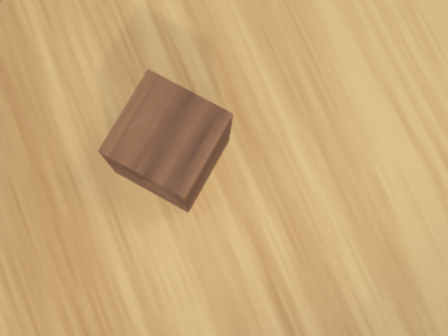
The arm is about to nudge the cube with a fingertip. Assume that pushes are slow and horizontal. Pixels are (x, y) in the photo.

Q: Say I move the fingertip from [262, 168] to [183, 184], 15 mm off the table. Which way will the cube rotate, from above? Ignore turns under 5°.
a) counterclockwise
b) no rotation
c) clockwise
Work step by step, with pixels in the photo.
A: In the photo, it goes mostly left.
The center of mass is at [169, 145].
The push's line passes below the center of mass.
Pushing left, below the center of mass, turns it clockwise.
Answer: c
